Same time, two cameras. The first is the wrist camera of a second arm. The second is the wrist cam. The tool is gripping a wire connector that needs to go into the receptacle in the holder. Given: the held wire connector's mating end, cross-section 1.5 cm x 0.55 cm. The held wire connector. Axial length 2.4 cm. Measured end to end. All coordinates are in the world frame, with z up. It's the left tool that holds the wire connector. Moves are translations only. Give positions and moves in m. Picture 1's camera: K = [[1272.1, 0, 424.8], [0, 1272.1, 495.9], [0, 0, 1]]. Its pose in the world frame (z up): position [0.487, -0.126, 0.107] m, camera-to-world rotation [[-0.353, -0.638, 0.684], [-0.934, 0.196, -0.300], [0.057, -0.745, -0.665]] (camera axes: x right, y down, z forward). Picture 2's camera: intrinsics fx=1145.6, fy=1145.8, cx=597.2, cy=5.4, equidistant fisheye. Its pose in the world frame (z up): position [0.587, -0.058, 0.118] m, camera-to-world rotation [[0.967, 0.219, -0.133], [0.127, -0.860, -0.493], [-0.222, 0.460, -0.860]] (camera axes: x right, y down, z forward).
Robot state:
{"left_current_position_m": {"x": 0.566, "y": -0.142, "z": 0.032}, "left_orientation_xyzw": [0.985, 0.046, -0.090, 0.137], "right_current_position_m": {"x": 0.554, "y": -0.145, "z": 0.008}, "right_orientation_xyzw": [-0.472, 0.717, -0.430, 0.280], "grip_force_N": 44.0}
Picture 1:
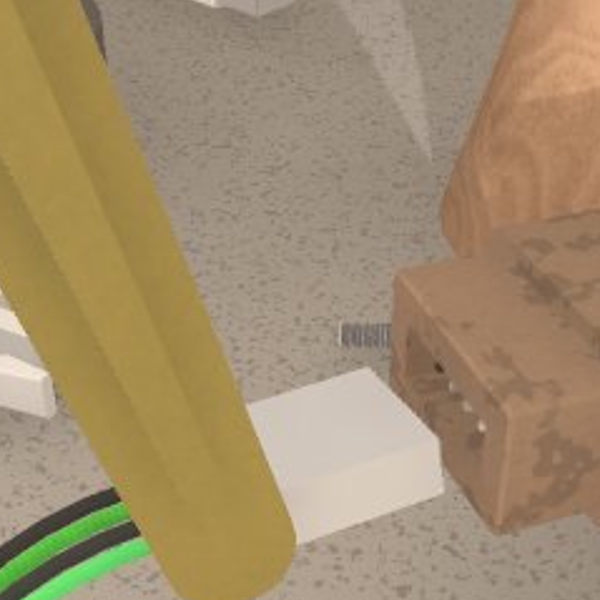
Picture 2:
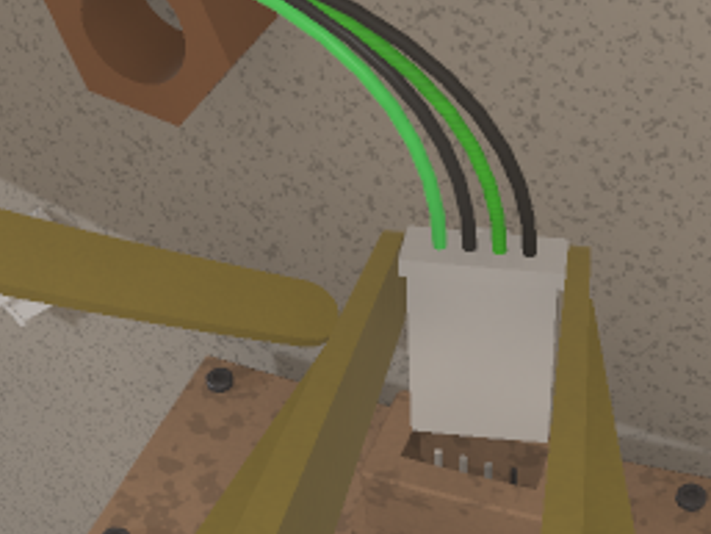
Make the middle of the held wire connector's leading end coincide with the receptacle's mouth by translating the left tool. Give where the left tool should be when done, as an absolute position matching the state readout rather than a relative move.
{"x": 0.566, "y": -0.145, "z": 0.034}
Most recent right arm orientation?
[-0.472, 0.717, -0.430, 0.280]
